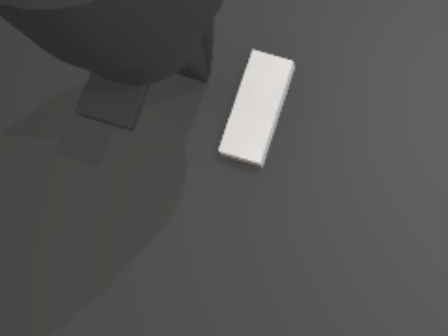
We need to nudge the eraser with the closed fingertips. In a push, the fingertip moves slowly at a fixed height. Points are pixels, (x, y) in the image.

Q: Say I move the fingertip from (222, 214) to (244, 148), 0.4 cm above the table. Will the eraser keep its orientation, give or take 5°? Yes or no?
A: Yes
